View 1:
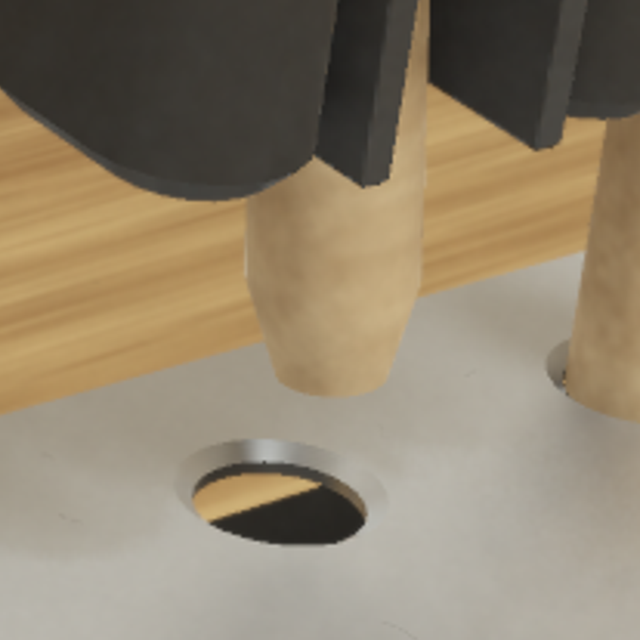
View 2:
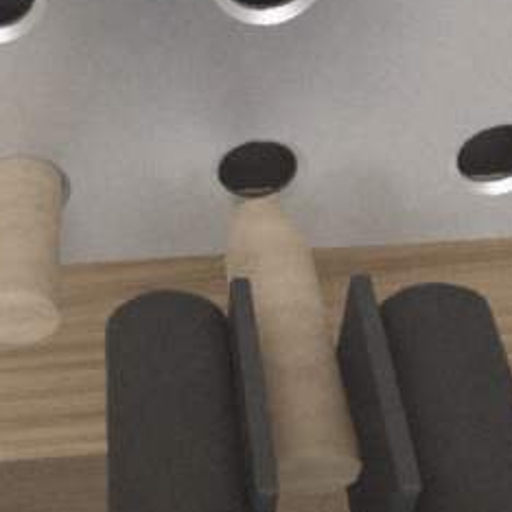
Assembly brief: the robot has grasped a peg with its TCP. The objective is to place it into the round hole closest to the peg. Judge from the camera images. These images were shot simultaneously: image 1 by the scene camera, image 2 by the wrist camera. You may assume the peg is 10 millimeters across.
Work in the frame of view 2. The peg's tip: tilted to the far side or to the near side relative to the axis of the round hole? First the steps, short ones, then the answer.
If it were straight, the peg would be seen about 48° from end-on
It's seen about 54° from end-on
Its rear end leans 54 - 48 = 6° to the far side, so its tip points to the near side
Answer: near side
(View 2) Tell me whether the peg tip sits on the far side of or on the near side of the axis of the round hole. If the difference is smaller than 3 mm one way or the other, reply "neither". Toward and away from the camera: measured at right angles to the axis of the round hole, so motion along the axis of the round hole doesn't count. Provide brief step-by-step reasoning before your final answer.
View 2: tip at (258, 214), round hole at (258, 174)
View 1: tip at (331, 373), round hole at (281, 491)
Let g be the gap along the axis, d the offset away from view 2's camera, and s the offset to the right in view 2
s ≈ -0.8 mm
In view 2 it looks 4.8 mm out along the axis: 0.72 g + 0.69 d = 4.8
In view 1 it looks 2.0 mm across the axis (right is positive): -0.8 d - 0.61 s = 2.0
Solving: g = 8.5 mm, d = -1.9 mm
Answer: neither
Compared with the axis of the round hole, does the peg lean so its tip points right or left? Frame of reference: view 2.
left
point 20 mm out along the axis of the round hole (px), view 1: (321, 182)
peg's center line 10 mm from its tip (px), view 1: (334, 212)
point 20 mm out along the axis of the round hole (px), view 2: (279, 298)
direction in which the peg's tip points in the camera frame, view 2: [-0.07, -0.78, 0.62]
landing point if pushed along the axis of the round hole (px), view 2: (250, 165)
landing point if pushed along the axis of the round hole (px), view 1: (314, 500)
